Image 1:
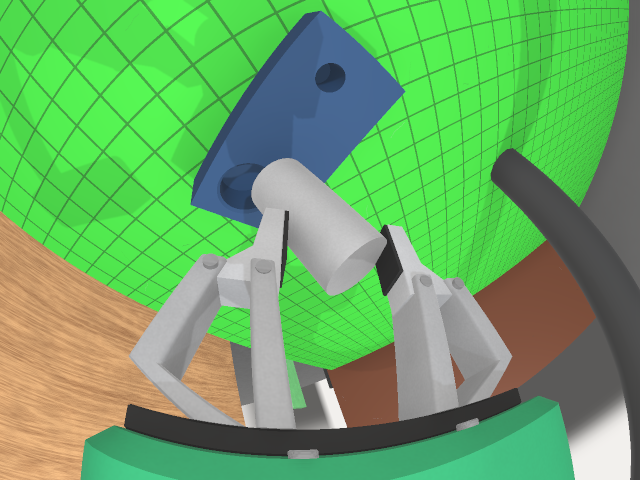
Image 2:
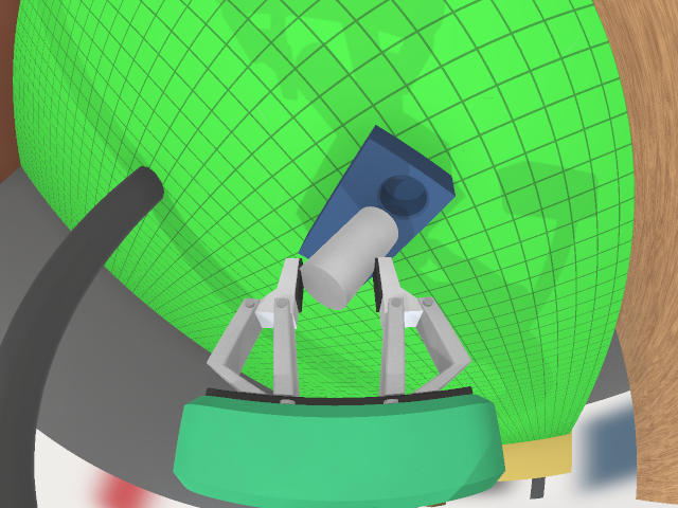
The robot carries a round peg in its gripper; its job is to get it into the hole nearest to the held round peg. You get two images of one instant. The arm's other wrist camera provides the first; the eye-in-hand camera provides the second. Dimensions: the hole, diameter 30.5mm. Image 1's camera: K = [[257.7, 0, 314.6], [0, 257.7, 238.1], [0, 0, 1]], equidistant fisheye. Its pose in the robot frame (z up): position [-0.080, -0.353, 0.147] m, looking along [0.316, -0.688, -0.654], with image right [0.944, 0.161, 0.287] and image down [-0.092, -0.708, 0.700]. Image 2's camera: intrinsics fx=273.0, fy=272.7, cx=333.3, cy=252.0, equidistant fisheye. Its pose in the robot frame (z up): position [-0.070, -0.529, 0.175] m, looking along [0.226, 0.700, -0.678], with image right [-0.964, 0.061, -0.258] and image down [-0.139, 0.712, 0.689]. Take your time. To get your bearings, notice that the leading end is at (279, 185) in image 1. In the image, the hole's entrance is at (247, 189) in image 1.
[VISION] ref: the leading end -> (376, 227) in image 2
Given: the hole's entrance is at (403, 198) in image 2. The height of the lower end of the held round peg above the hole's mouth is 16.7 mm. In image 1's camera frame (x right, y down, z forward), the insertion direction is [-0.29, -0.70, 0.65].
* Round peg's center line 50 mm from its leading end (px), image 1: (346, 255)
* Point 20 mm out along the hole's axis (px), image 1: (250, 212)
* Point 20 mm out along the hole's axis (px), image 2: (400, 217)
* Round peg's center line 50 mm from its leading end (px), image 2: (329, 279)
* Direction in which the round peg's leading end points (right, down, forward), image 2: [0.57, -0.58, 0.58]
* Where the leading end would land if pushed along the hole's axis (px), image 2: (380, 212)
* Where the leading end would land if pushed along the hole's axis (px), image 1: (273, 168)
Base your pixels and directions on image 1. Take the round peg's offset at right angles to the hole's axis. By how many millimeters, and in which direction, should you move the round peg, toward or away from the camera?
9 mm away from the camera
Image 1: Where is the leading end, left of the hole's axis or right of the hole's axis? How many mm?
Right, 17 mm
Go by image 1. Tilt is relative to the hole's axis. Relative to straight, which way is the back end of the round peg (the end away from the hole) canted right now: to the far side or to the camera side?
Far side
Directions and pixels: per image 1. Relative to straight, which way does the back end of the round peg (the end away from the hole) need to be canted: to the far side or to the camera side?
Camera side
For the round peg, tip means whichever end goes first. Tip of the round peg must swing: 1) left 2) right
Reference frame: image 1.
2
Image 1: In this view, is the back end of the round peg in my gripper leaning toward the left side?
No
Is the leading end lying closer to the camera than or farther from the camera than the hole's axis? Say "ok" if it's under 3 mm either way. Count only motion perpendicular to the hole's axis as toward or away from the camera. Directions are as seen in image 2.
Farther
